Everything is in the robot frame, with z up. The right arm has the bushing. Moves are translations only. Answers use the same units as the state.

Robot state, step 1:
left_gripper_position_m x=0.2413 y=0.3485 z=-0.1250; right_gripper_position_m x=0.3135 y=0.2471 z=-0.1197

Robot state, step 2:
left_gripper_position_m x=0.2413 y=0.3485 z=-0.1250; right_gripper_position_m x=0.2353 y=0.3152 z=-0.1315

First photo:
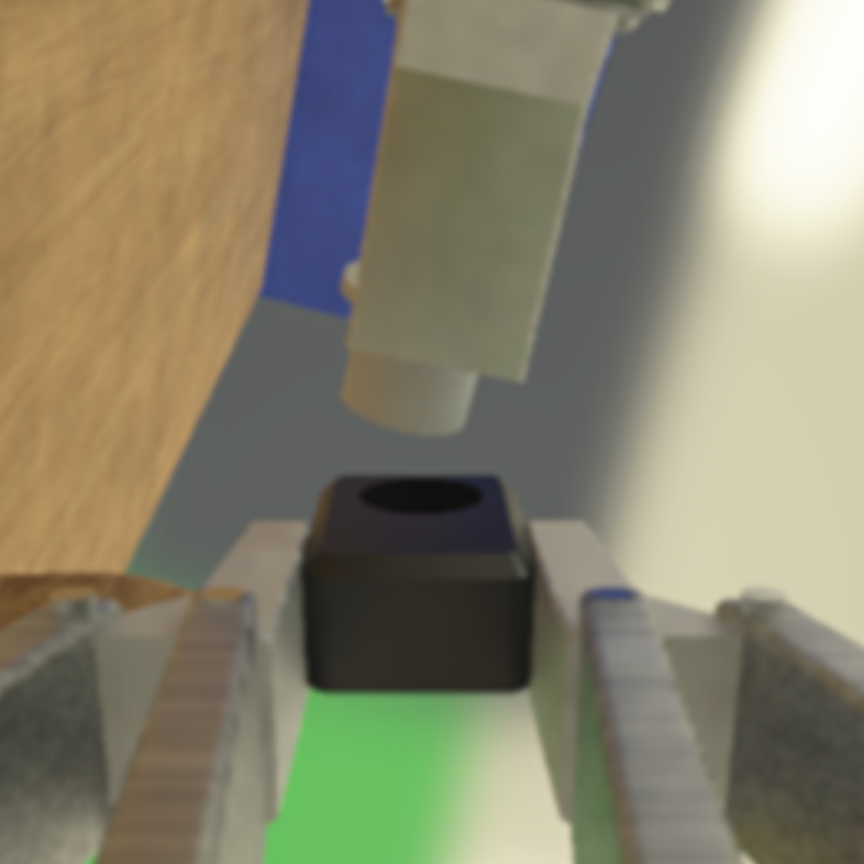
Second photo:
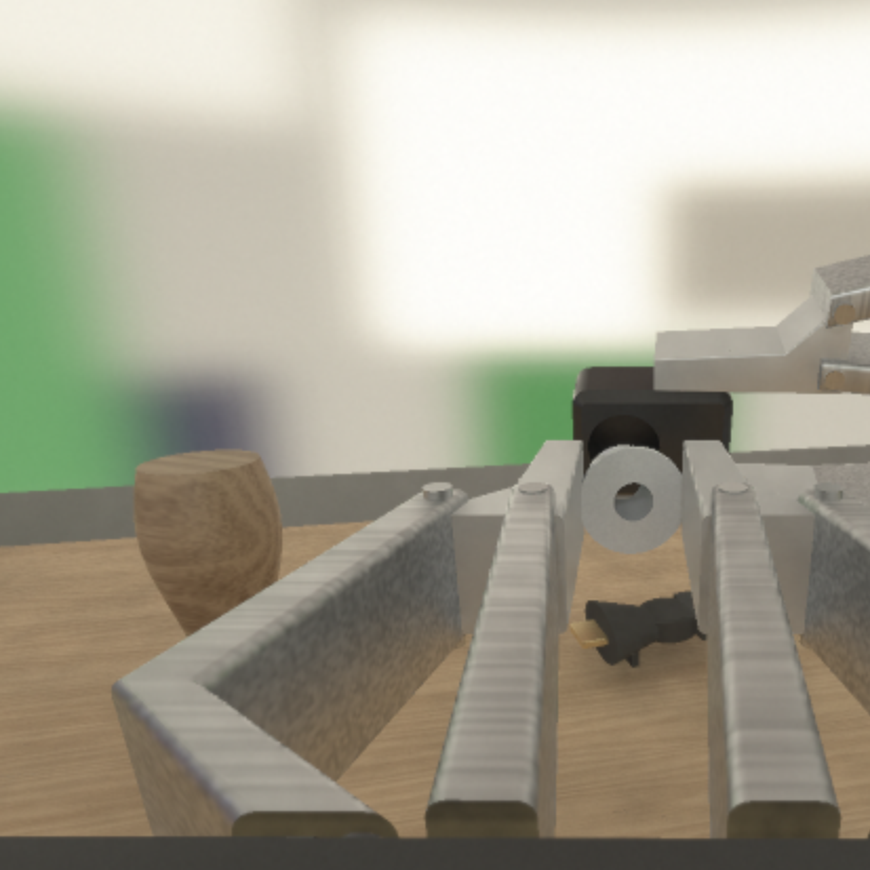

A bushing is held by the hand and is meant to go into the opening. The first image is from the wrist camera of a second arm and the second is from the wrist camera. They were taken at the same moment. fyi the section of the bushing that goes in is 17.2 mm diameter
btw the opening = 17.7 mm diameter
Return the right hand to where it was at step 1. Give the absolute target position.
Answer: x=0.3135 y=0.2471 z=-0.1197
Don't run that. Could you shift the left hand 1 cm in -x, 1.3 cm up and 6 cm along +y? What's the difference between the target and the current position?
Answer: x=-0.0100 y=0.0600 z=0.0130
